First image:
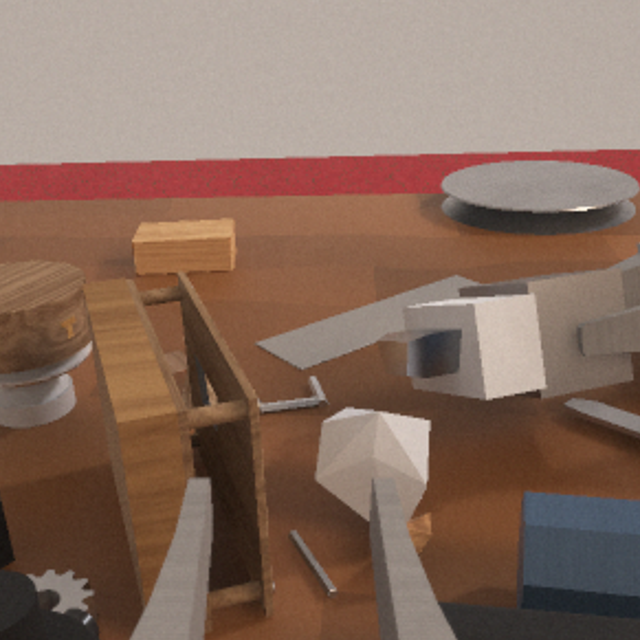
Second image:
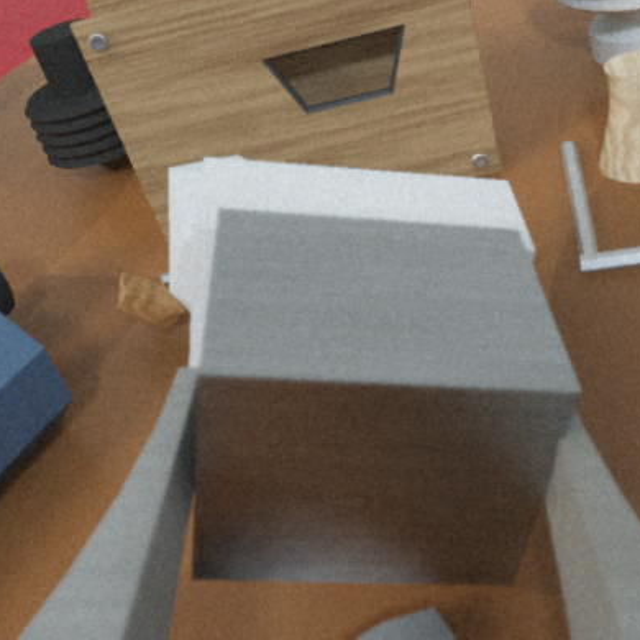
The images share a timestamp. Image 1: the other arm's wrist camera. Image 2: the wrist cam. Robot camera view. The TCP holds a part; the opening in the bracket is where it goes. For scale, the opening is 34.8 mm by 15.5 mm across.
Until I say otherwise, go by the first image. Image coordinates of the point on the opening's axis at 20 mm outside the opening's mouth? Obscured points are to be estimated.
[274, 381]

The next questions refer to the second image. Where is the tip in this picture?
[344, 192]

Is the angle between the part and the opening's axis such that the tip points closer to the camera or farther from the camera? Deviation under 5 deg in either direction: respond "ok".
ok

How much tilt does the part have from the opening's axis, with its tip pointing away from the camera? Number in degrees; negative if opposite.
-1

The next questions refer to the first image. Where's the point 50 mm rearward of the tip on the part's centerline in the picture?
[523, 335]

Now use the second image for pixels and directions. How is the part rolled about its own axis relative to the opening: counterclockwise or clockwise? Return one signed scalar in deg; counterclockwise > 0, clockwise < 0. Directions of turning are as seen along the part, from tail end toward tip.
-21

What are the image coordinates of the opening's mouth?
[341, 73]

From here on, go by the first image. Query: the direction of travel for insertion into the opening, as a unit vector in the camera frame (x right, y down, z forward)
[-0.96, 0.17, -0.23]

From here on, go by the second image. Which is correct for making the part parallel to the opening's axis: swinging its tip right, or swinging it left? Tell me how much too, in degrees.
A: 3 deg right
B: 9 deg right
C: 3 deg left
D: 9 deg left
A

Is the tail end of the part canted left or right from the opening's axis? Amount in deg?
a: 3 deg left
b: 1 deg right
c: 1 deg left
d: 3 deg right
d

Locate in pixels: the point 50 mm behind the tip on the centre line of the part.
[360, 360]

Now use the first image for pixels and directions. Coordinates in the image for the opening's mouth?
[214, 392]

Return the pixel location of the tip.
[393, 358]

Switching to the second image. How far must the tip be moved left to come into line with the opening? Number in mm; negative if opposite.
0.6

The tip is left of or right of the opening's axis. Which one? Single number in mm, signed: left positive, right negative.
-0.6

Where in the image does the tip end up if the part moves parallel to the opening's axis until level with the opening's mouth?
[343, 71]

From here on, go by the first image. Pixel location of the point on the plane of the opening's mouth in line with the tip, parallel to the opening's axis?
[213, 390]
